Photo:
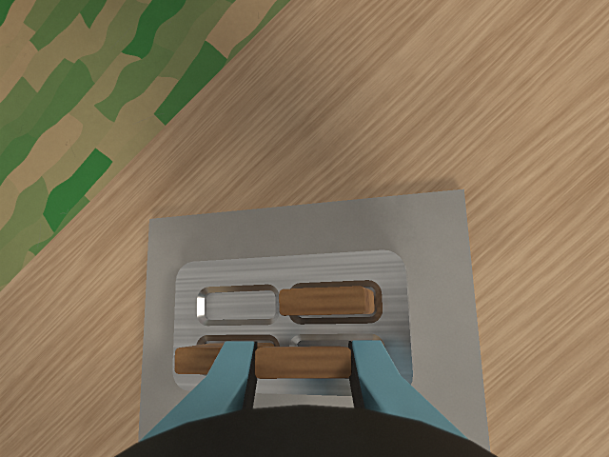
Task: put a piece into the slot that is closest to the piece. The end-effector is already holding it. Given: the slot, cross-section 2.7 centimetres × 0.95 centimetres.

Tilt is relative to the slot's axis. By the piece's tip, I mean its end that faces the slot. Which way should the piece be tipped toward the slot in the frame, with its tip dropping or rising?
rising

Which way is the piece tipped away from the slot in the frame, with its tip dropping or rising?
dropping

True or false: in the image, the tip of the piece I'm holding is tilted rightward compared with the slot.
False

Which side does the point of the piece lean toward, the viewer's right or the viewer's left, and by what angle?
The viewer's left, 16°

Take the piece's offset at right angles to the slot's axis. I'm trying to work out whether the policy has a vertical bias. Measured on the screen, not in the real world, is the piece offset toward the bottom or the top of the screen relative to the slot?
Bottom
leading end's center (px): (303, 359)
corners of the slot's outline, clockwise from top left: (294, 340), (377, 340), (379, 372), (295, 371)
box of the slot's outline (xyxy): [294, 340, 379, 372]
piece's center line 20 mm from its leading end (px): (303, 362)
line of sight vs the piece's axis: 2 degrees
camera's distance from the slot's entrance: 14.1 cm
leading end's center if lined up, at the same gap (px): (331, 358)
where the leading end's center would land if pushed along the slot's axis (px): (308, 357)
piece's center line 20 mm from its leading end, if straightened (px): (281, 367)
